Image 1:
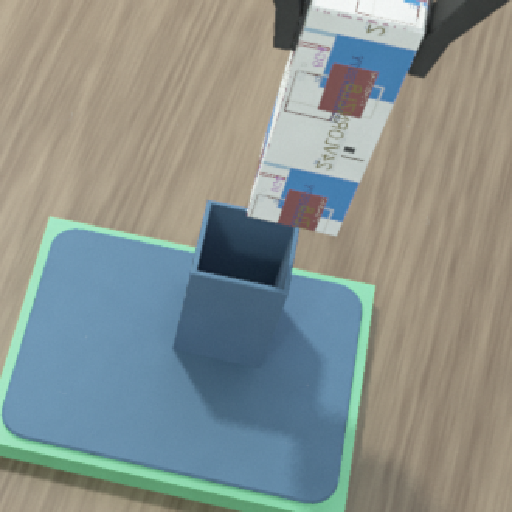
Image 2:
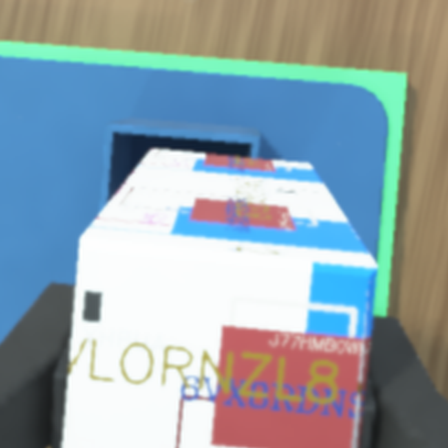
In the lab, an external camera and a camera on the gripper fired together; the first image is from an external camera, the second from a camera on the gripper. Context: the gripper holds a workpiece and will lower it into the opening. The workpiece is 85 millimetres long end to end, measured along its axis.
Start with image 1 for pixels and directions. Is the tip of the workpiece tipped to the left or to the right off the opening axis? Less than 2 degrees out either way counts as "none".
none
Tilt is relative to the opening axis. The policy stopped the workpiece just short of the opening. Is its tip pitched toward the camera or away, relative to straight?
Its tip is pitched away from the camera.
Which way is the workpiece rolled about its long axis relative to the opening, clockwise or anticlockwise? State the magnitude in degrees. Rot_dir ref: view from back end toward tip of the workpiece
clockwise, 1 degree
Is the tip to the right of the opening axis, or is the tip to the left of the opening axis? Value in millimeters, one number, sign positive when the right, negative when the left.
10.5
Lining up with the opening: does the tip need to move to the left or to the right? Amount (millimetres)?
left, 10.5 mm
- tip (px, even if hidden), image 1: (297, 192)
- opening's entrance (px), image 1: (247, 245)
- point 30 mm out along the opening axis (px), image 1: (264, 186)
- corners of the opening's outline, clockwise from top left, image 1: (211, 203), (296, 221), (284, 289), (196, 270)
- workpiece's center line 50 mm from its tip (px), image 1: (339, 78)
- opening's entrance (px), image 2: (176, 207)
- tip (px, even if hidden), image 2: (223, 233)
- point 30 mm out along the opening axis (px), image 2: (166, 226)
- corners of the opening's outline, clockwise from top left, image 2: (112, 131), (252, 143), (241, 282), (101, 270)
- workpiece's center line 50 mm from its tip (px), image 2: (219, 305)
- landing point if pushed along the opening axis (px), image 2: (225, 212)
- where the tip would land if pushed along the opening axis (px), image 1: (277, 252)
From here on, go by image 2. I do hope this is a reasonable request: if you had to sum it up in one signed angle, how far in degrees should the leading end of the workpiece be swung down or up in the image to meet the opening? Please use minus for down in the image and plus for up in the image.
-2°
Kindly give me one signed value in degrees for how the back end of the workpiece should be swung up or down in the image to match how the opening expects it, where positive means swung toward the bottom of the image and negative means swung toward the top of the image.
-2°
